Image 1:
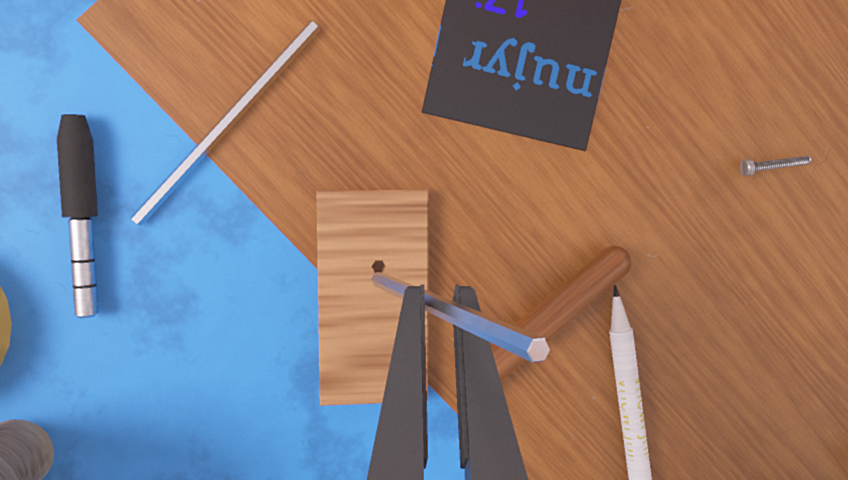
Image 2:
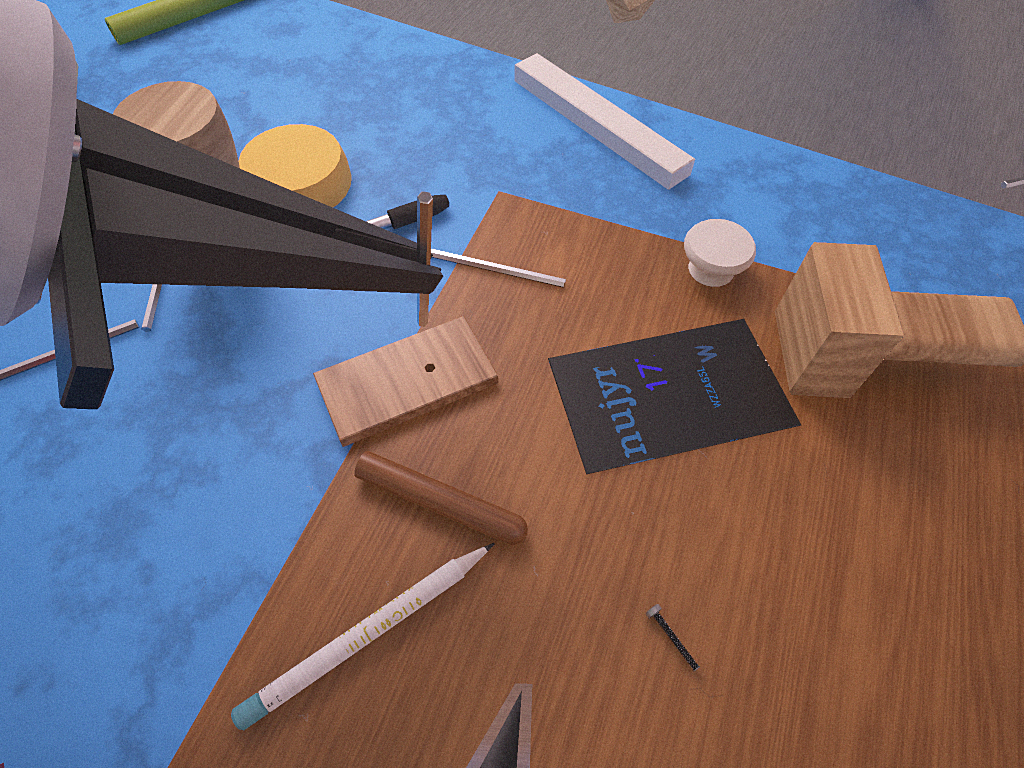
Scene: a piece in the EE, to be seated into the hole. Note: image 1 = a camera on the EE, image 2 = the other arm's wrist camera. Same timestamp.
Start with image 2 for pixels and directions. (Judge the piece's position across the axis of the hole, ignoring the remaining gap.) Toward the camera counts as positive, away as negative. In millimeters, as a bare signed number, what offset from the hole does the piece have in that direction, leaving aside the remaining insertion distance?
-1.6

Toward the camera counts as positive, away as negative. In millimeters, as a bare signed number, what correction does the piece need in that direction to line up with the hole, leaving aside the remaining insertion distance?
1.6

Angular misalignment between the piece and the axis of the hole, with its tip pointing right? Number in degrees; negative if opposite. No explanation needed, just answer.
-4.5

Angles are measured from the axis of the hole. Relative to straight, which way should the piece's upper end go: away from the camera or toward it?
Its upper end should go away from the camera.

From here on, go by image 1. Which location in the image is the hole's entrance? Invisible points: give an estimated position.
(378, 266)

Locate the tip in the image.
(377, 279)

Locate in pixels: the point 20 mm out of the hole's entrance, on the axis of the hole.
(381, 276)

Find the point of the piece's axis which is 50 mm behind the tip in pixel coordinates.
(455, 313)

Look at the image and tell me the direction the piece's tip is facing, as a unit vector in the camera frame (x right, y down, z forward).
[-0.37, -0.08, 0.93]

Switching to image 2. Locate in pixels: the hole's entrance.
(429, 367)

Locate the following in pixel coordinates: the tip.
(422, 322)

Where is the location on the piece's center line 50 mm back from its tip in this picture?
(423, 255)

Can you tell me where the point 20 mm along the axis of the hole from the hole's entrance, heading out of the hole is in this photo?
(424, 339)

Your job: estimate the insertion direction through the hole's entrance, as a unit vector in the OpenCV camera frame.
[-0.01, 0.53, 0.85]

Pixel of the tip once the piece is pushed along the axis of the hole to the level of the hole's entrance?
(429, 364)

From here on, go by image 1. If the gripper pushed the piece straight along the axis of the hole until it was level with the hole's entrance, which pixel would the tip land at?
(374, 264)
